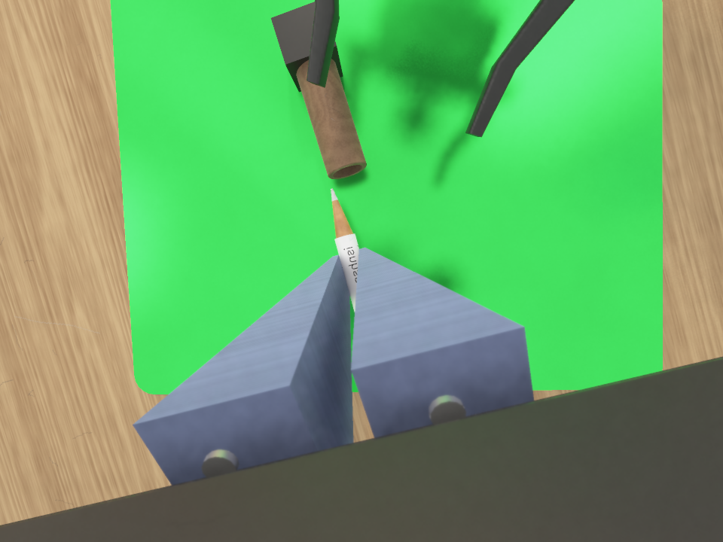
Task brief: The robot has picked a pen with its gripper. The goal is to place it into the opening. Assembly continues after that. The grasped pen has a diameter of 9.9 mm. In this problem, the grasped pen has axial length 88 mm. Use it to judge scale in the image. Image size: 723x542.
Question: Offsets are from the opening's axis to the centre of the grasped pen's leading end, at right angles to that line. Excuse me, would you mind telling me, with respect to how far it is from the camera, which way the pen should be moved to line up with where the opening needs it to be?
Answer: Farther from the camera

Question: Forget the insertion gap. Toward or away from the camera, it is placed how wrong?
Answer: Too much toward the camera

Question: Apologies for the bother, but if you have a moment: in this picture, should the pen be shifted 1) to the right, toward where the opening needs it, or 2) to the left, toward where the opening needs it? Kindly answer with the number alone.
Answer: 1

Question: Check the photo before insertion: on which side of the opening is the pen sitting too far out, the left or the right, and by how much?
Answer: The left, 10 mm

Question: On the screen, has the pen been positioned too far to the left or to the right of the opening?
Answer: It has been positioned too far to the left.

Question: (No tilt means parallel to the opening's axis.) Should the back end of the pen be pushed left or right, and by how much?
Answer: Right, 2°

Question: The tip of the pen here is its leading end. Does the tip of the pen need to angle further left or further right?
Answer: Further left
